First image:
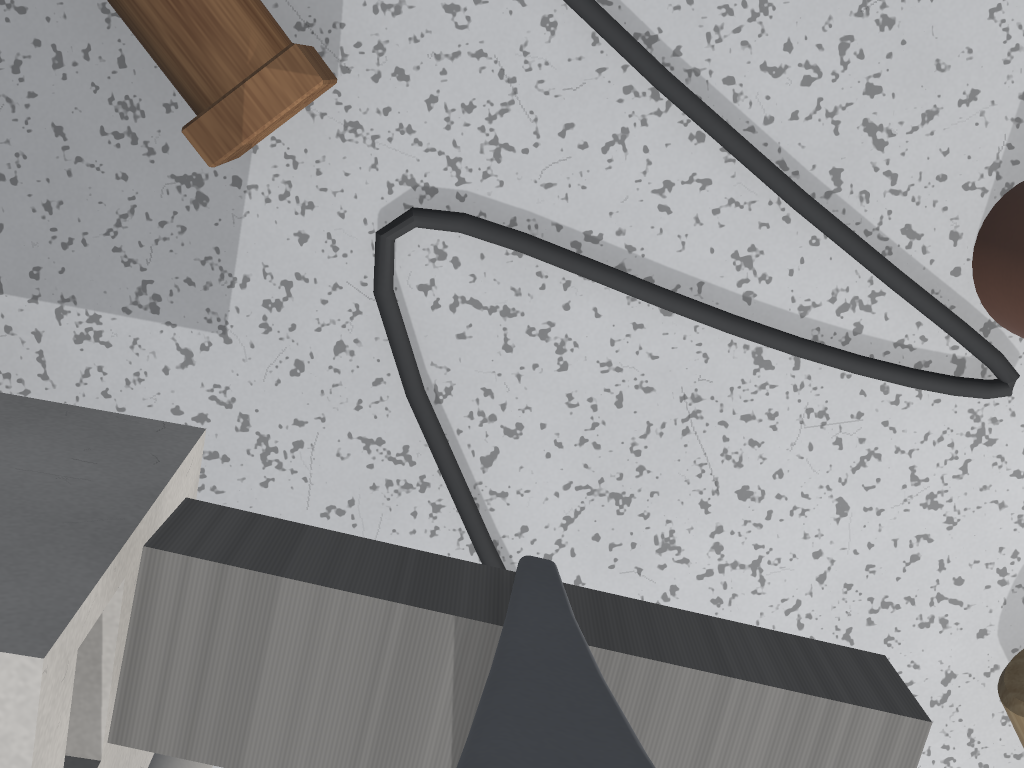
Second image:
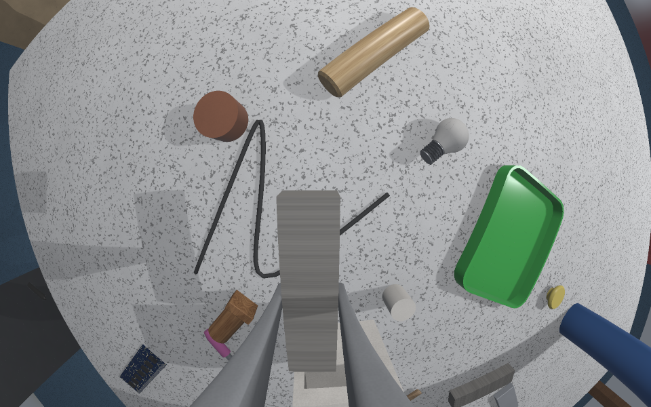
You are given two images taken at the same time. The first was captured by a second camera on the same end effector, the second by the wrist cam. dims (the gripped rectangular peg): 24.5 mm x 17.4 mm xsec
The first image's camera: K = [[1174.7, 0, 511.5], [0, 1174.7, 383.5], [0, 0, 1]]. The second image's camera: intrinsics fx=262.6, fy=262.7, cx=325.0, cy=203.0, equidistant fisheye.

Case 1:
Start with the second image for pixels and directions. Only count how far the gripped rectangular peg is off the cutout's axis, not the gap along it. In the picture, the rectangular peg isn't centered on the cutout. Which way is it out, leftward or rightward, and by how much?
Leftward, 7.6 mm

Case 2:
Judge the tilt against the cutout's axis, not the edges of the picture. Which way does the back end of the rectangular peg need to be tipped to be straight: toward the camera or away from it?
The back end needs to be tipped away from the camera.

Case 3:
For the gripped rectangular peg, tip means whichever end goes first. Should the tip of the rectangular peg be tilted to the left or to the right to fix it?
The tip should be tilted to the right.

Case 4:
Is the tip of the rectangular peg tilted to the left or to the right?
The tip is tilted to the left.

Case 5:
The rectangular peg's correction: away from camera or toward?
Toward the camera.

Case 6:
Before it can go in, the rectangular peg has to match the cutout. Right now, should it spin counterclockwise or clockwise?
counterclockwise
